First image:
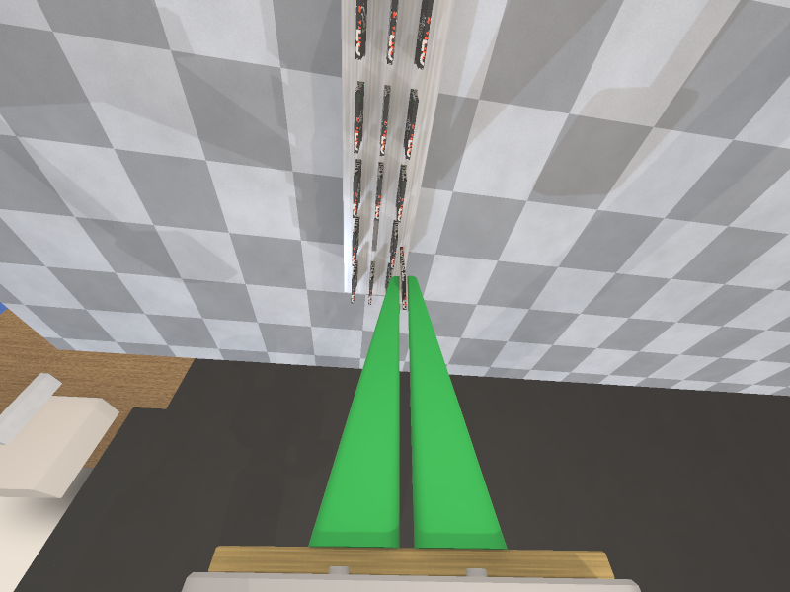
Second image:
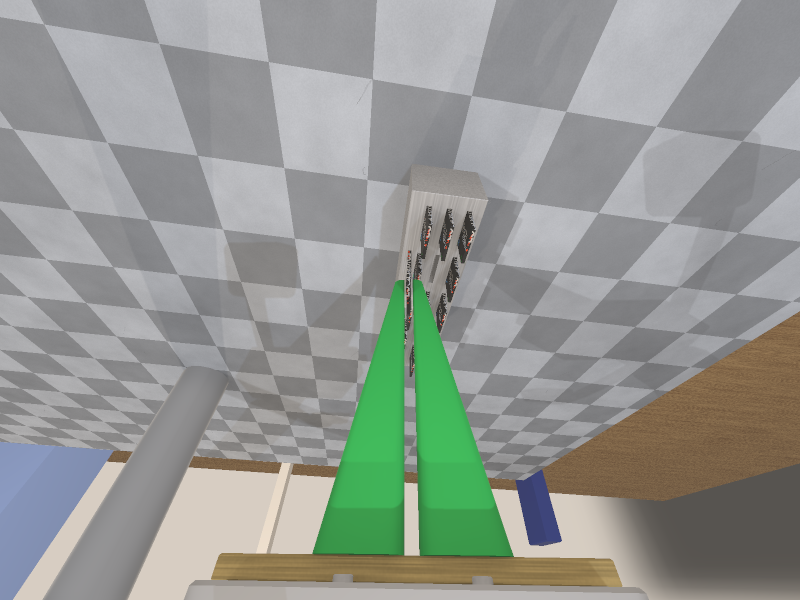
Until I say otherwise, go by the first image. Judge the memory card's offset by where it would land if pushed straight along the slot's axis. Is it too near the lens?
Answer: No
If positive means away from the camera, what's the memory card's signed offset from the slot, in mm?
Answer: +12 mm
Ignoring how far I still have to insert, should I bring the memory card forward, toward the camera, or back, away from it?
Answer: I should bring it forward.
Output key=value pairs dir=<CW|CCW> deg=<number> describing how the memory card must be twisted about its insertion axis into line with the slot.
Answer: dir=CW deg=9
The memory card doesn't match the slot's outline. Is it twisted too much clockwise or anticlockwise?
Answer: anticlockwise
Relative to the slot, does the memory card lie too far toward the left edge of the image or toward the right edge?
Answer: It lies too far toward the right edge.
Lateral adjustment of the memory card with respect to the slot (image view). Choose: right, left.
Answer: Left
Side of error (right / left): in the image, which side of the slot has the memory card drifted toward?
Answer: Right
